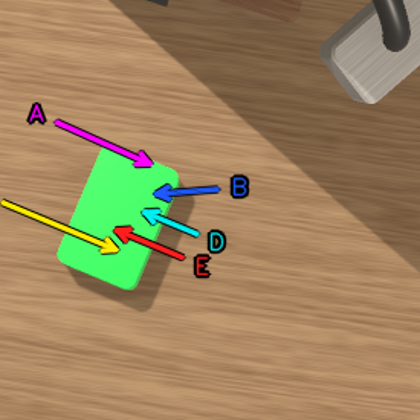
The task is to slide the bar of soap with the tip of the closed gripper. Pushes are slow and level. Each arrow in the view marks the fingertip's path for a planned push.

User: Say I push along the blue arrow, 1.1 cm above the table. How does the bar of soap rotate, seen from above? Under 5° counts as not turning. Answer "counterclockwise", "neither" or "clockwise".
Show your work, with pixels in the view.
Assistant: The push goes from (217, 189) to (156, 193).
In the view, it goes mostly left.
The center of mass is at (119, 218).
The push's line passes above the center of mass.
Pushing left, above the center of mass, turns it counterclockwise.
Answer: counterclockwise
